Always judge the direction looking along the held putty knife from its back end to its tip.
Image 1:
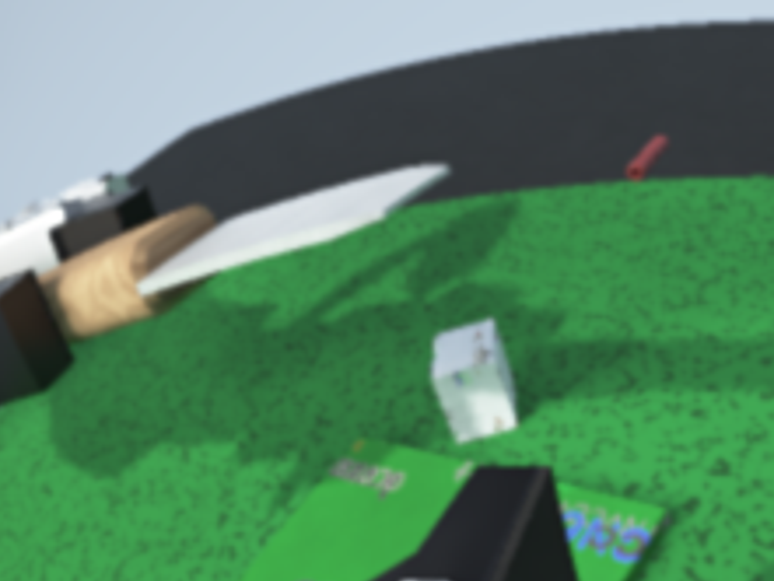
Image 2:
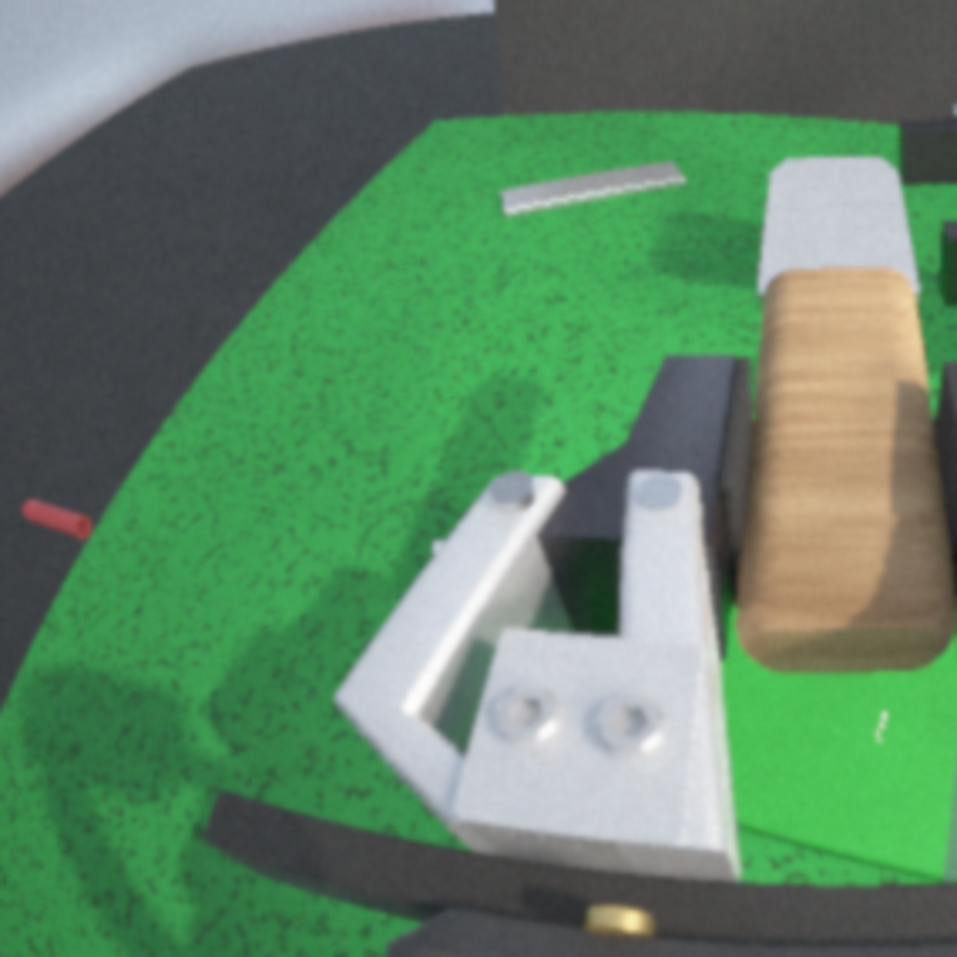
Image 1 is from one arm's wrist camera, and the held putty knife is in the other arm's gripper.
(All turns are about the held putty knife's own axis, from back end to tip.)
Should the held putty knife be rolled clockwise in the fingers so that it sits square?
yes
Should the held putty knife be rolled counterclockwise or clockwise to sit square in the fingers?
clockwise
